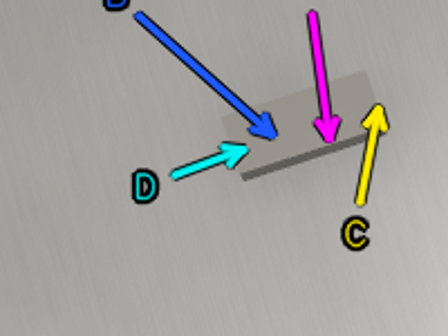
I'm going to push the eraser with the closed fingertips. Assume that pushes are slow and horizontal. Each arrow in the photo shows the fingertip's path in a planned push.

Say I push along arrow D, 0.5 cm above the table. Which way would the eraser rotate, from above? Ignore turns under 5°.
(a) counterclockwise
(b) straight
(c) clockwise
b

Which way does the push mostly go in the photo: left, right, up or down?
right

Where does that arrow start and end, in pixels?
From (174, 175) to (243, 149)
